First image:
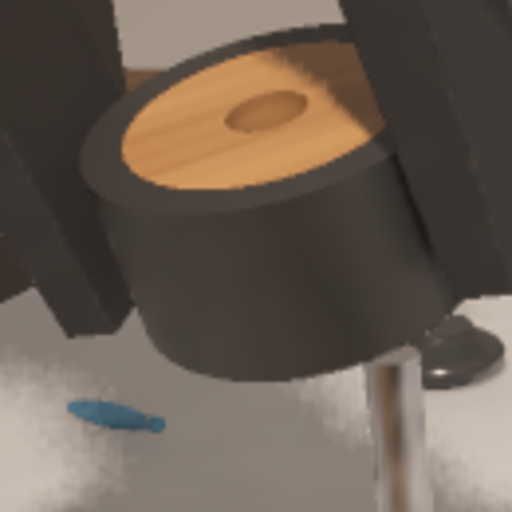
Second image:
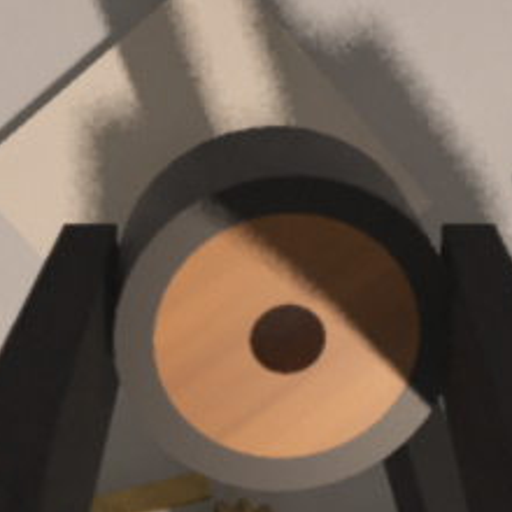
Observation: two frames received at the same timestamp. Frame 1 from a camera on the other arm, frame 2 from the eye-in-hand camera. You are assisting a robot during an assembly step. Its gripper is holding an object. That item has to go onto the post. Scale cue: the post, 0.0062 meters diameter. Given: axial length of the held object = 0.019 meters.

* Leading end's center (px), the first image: x=320, y=279
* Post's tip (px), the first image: x=390, y=354
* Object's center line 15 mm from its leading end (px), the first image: x=279, y=150
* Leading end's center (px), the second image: x=270, y=271
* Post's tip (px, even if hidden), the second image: x=295, y=222
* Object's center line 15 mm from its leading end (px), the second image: x=283, y=323
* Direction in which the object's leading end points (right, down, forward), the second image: [-0.10, -0.33, 0.94]
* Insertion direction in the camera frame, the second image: [-0.15, -0.05, 0.99]
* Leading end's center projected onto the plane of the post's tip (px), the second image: x=259, y=264
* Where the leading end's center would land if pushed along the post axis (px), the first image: x=330, y=369

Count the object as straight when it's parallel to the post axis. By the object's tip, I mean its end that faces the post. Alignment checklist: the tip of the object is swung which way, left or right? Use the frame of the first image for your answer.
right

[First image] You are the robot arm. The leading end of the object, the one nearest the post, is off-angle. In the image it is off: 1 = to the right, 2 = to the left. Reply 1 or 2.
1

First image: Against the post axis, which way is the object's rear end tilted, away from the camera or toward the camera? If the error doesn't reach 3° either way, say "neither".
Toward

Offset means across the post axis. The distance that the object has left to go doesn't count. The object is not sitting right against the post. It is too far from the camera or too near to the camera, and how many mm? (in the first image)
Too near to the camera, by 2.7 mm.

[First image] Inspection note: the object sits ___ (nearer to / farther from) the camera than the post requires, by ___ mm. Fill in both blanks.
Nearer to, 2.7 mm

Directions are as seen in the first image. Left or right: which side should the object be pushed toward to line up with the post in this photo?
right

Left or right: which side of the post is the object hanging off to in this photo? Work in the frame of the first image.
left

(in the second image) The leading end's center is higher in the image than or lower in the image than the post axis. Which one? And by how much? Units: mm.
Lower, 5.3 mm
